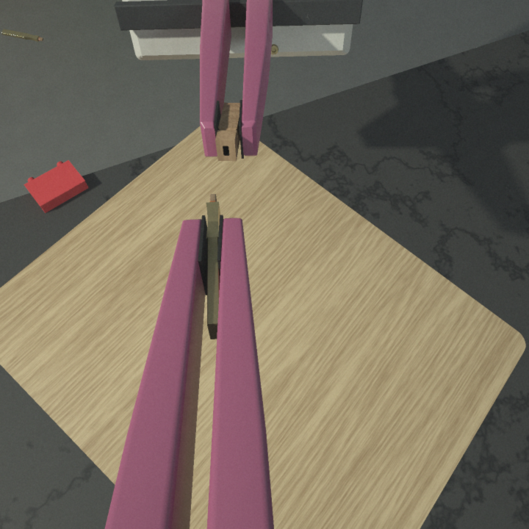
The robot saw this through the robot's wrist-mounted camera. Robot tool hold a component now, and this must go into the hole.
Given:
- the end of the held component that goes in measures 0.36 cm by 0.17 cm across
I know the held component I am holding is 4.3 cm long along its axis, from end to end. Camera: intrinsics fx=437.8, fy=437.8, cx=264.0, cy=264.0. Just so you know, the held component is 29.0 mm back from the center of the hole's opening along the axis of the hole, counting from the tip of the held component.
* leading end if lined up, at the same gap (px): (213, 211)
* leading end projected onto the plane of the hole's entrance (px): (226, 137)
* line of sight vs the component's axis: 41 degrees
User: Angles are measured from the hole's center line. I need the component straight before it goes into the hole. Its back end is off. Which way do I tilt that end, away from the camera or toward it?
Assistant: Away from the camera.
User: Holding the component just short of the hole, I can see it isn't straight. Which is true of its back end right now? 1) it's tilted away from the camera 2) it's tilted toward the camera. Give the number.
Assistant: 2
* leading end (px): (213, 198)
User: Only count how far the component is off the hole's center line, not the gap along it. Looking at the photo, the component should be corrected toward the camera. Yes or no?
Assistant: No
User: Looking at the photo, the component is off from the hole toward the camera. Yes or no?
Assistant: Yes
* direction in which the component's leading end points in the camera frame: [-0.08, -0.76, 0.65]
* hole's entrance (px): (226, 150)
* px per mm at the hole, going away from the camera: 2.5
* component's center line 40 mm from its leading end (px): (214, 319)
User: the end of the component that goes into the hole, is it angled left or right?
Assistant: left
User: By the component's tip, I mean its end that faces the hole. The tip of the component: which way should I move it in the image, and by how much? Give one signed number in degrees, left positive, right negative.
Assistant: -8°
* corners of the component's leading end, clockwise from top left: (209, 193), (215, 193), (217, 203), (211, 203)
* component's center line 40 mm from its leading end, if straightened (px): (187, 320)
